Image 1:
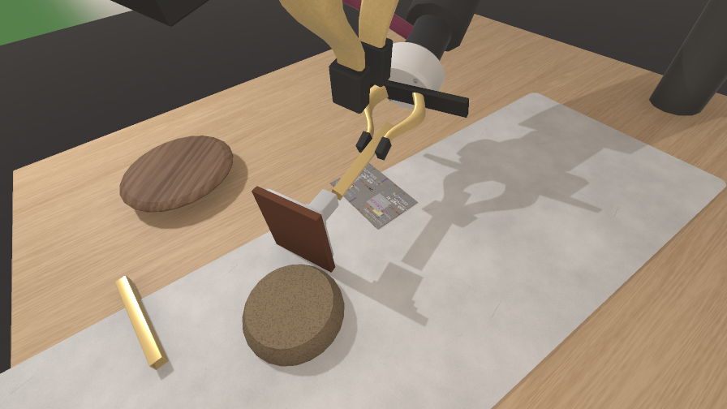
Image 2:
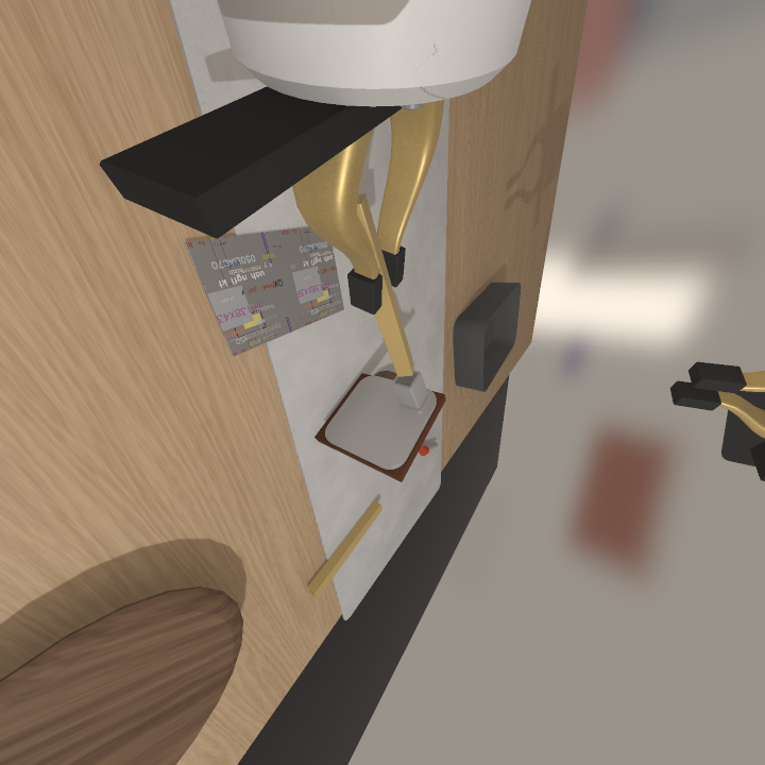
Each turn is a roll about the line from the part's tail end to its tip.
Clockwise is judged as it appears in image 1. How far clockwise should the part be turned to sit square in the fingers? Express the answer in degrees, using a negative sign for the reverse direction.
-24
